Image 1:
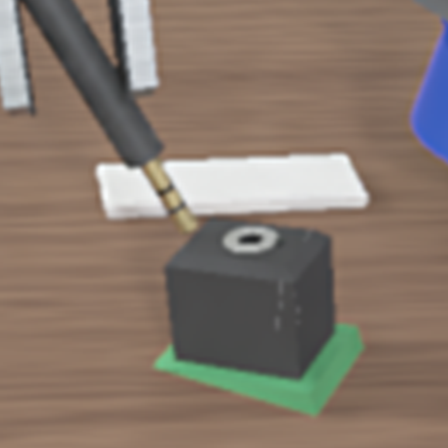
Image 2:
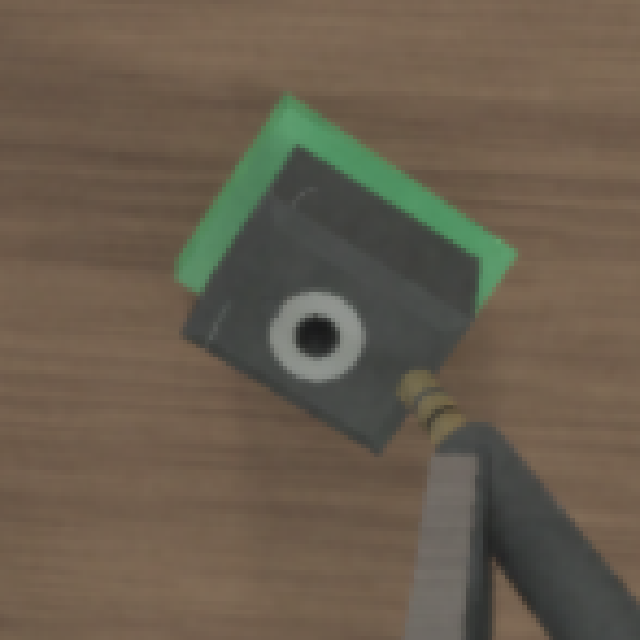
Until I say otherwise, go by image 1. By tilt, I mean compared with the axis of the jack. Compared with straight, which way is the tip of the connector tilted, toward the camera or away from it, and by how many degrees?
Toward the camera, 3°

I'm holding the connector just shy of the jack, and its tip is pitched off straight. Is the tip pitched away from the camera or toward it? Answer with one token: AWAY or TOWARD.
TOWARD

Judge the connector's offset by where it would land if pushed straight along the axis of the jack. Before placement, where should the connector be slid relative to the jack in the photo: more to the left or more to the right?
It should be slid more to the right.

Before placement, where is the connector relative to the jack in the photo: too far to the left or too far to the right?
It's too far to the left.

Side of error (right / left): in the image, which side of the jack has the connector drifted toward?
Left

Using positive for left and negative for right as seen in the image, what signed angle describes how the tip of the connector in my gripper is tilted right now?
-25°

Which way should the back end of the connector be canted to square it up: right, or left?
It should be canted right.

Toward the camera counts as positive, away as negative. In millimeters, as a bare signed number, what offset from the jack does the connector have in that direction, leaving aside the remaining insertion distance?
-3.0

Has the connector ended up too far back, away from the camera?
Yes
